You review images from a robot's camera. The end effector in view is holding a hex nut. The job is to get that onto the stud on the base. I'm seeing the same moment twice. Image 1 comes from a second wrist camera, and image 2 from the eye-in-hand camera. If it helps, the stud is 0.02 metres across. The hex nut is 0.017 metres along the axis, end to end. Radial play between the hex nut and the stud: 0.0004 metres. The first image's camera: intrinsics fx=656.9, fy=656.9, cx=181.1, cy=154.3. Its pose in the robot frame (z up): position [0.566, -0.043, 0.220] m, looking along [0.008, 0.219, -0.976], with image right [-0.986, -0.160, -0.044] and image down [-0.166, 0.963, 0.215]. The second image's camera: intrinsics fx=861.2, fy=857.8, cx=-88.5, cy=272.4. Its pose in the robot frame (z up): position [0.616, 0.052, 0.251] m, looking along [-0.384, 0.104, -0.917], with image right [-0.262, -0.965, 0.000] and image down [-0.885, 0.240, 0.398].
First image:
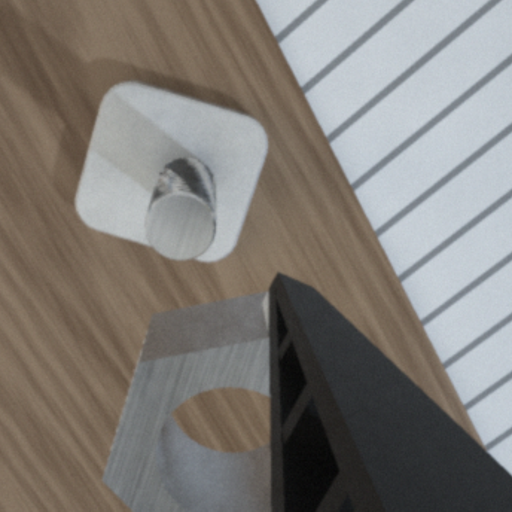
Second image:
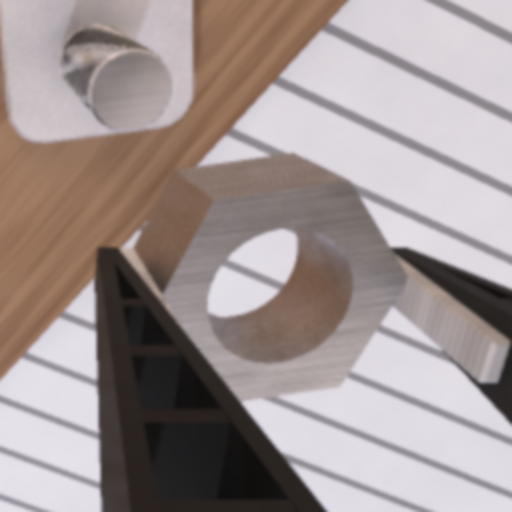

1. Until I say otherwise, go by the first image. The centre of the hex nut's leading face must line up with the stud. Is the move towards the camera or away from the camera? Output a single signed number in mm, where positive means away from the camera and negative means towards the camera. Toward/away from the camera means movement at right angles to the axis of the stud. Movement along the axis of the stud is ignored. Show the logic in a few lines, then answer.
The first image: leading end at (230, 394), stud at (180, 227)
The second image: leading end at (232, 257), stud at (130, 91)
Let g be the gap along the axis, d the offset away from the first image's camera, and s the offset to the right in the first image
s ≈ 11.6 mm
In the first image it looks 25.4 mm out along the axis: 0.32 g + 0.94 d - 0.1 s = 25.4
In the second image it looks 29.9 mm out along the axis: 0.31 g - 0.46 d + 0.83 s = 29.9
Solving: g = 71.3 mm, d = 4.0 mm
=> -4.0
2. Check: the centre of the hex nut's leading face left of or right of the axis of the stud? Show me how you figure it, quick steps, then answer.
Leading end at (230, 394), stud at (180, 227)
Gap along the axis ≈ 71.0 mm
Pushed straight on, it lands at (223, 243)
Its miss has a component of 43.5 px right
Scale that way ≈ 3.74 px/mm
Offset = 43.5 / 3.74 = 11.6 mm
=> Right
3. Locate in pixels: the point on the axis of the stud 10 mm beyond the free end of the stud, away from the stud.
(178, 240)
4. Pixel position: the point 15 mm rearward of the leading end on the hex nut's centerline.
(231, 449)
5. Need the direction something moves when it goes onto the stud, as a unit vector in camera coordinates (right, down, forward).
[0.04, -0.21, 0.98]
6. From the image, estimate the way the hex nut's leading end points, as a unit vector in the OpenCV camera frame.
[0.07, -0.15, 0.99]
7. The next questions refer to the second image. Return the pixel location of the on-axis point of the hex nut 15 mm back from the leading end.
(274, 292)
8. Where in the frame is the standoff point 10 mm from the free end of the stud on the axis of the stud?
(141, 100)
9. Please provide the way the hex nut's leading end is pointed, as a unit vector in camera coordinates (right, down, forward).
[-0.05, -0.36, 0.93]
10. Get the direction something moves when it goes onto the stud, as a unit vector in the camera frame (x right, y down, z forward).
[0.00, -0.40, 0.92]
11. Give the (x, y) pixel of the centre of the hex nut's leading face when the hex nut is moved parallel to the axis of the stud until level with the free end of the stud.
(130, 143)
